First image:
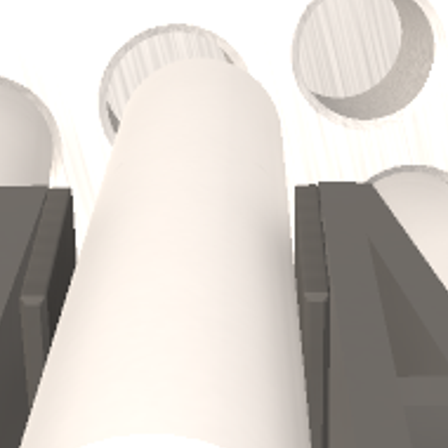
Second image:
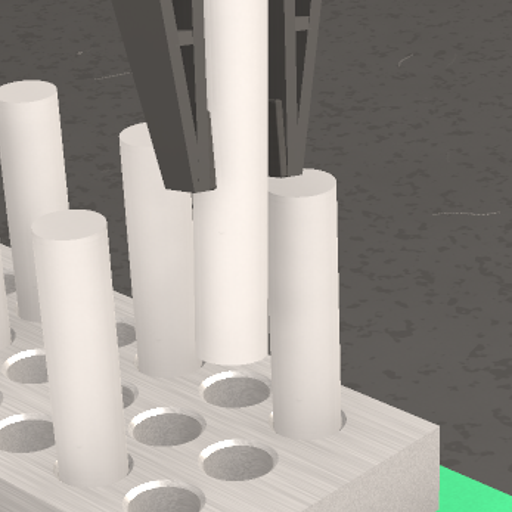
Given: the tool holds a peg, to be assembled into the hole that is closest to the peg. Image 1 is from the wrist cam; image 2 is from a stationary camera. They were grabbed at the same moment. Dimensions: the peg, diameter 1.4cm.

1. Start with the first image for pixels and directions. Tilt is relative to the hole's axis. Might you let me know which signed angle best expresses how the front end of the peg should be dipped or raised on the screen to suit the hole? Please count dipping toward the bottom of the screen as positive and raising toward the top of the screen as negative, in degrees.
+6°
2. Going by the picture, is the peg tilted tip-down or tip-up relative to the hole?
tip-up
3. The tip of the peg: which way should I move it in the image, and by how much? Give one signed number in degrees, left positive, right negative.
6°
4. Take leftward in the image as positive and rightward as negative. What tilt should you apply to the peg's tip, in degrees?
6°
